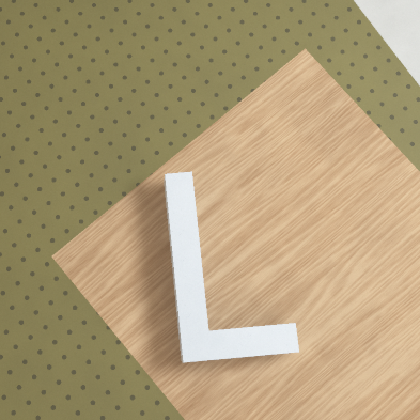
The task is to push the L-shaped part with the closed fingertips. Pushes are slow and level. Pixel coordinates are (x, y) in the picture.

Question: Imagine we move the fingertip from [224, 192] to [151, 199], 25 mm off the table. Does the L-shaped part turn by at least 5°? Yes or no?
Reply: Yes
